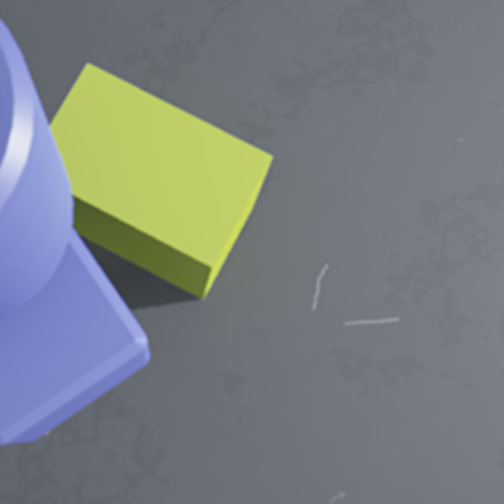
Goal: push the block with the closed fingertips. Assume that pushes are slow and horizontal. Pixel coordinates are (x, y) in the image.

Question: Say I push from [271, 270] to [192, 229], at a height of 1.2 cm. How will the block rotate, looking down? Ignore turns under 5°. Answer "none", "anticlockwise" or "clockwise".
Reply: none
